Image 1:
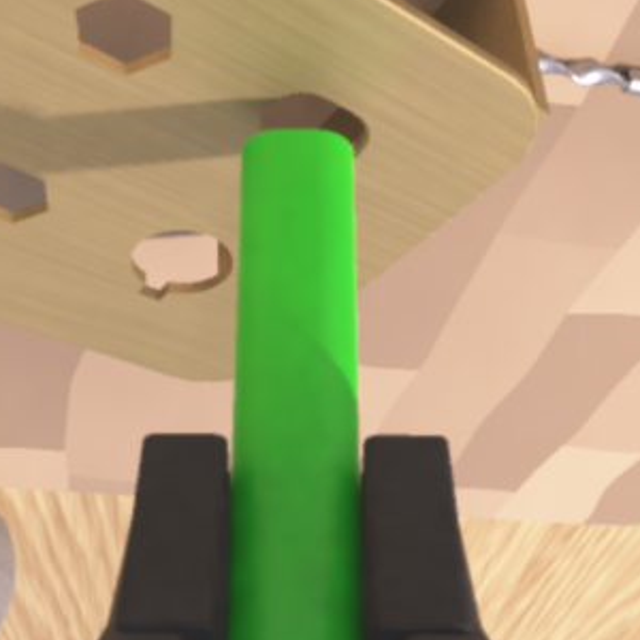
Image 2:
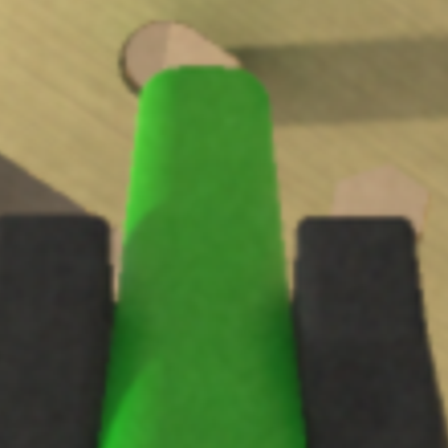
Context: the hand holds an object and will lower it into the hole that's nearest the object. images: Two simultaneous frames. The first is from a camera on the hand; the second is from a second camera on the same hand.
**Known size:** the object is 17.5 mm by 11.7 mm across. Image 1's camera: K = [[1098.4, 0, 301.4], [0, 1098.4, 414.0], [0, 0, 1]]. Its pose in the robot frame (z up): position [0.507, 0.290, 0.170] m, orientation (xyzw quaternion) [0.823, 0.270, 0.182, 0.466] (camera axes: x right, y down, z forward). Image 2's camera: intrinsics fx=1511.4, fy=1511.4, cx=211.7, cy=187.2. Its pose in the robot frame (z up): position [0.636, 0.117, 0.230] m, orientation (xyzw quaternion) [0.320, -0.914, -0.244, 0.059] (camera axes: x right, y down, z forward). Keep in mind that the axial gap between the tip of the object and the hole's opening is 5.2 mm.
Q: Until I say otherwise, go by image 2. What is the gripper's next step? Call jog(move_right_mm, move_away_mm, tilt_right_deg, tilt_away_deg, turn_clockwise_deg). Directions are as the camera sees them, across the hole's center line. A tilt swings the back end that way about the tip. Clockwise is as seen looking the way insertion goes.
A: jog(-3.1, -1.2, -2, 5, 36)
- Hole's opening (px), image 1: (314,130)
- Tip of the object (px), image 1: (297,148)
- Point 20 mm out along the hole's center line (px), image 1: (321,228)
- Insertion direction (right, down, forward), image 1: [-0.05, -0.87, 0.50]
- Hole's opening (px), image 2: (184,76)
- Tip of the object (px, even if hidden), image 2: (204,104)
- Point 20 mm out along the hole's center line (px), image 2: (174,144)
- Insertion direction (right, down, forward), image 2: [0.05, -0.48, 0.87]
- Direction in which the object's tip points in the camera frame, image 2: [0.00, -0.41, 0.91]
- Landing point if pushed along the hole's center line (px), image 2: (206,87)
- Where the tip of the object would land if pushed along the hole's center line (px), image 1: (295,124)
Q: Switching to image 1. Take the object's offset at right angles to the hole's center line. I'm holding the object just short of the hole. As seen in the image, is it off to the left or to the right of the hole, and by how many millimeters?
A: To the left, 2.9 mm
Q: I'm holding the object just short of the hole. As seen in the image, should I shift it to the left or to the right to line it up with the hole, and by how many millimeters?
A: To the right, 2.9 mm
